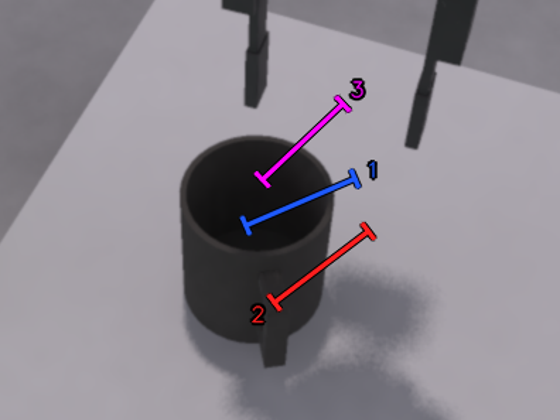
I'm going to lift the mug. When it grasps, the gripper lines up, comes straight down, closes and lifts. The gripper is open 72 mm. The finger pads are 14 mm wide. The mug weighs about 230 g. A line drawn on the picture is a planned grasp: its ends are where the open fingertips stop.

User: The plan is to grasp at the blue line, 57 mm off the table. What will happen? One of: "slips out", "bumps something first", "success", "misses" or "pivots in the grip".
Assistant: success
